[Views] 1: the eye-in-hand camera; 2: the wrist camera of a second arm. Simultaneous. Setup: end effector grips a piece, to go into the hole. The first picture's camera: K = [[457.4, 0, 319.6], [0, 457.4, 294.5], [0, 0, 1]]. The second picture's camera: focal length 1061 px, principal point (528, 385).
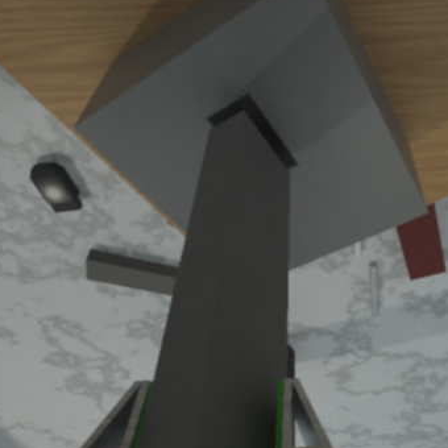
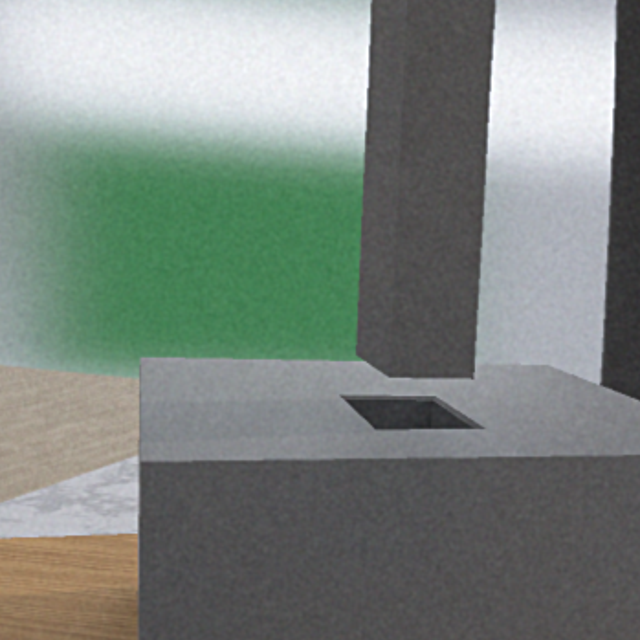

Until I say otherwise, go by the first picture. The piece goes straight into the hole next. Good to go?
Yes. It's lined up and straight, so push it straight in.

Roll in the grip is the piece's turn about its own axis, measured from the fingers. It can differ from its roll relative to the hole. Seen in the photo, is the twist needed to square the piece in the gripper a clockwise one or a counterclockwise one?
It's a clockwise twist.
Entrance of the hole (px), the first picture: (254, 142)
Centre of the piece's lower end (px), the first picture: (251, 152)
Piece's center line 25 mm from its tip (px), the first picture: (246, 197)
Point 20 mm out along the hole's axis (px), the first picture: (251, 175)
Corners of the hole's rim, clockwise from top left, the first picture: (207, 119), (248, 94), (297, 164), (259, 183)
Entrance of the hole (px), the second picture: (408, 411)
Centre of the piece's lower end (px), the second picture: (411, 366)
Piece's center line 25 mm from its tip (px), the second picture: (418, 222)
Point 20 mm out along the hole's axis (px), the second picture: (413, 298)
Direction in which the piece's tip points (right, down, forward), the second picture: [-0.07, 0.99, 0.14]
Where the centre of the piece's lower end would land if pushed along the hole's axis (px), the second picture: (409, 412)
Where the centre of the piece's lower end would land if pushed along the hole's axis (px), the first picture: (252, 140)
